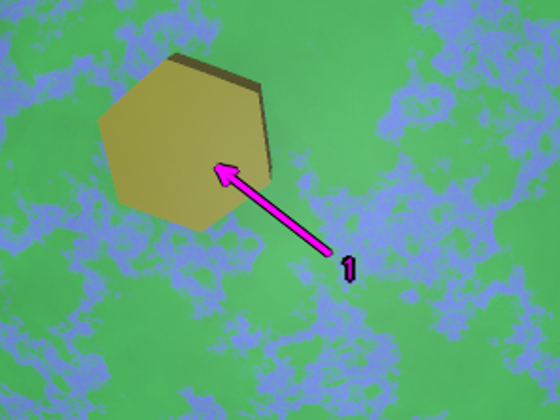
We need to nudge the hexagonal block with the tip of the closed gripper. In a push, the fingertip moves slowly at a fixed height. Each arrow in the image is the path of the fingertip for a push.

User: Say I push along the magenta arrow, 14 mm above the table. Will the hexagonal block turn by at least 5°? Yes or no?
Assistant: No
